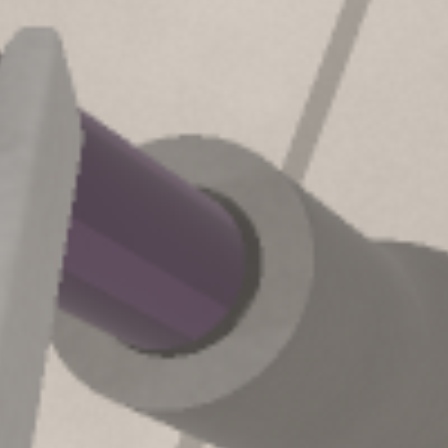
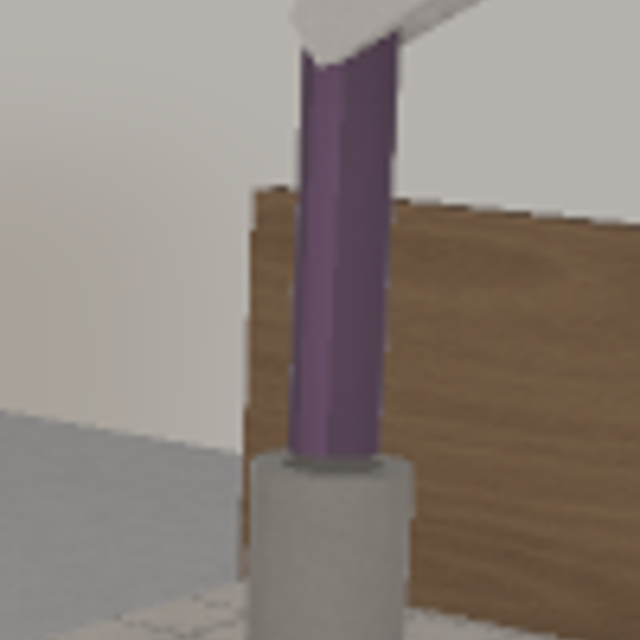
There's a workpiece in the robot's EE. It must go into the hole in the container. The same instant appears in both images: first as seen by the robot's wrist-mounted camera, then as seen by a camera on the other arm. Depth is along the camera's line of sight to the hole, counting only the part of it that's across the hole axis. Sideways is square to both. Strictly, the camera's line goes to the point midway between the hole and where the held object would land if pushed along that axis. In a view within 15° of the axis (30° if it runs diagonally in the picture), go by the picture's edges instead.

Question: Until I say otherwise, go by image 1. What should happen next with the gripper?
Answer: It's lined up and straight, so slide it straight in.
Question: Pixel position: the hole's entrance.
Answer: [176, 270]
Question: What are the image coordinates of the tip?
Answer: [164, 268]
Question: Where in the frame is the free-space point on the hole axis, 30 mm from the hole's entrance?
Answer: [6, 168]
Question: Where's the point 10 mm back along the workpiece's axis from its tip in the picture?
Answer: [112, 237]
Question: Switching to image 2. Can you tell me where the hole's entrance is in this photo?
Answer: [332, 463]
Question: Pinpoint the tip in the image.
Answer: [333, 449]
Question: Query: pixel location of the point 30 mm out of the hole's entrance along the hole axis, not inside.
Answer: [346, 158]
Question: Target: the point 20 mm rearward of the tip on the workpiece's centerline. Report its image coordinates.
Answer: [342, 247]
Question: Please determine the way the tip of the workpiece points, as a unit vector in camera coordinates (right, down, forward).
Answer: [-0.04, 0.97, 0.24]
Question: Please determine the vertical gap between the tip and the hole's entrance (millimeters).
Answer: 1.5
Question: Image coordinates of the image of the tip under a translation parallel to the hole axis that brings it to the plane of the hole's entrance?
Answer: [332, 464]
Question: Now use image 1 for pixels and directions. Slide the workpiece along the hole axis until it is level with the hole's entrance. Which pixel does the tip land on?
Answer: [172, 272]
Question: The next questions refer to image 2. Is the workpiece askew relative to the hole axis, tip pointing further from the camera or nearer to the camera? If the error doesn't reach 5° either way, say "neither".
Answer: neither
